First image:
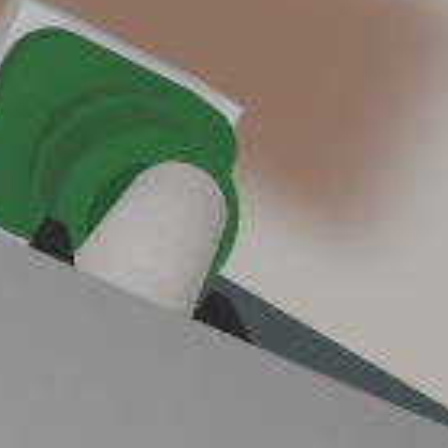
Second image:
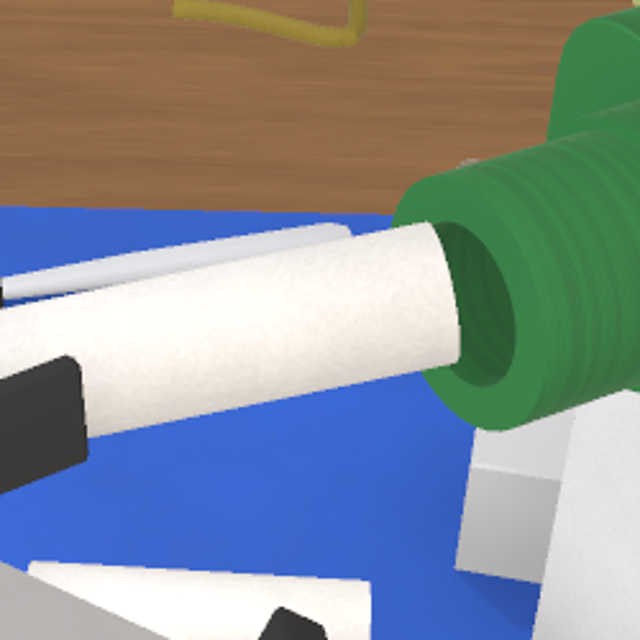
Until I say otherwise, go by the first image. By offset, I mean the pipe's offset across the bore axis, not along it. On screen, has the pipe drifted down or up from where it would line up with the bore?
Up

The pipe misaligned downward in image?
No

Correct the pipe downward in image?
Yes

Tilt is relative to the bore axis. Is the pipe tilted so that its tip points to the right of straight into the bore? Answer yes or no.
yes

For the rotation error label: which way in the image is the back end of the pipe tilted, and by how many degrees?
Left, 22°

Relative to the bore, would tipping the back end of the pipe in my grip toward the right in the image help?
Yes

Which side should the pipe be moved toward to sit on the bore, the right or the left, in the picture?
left
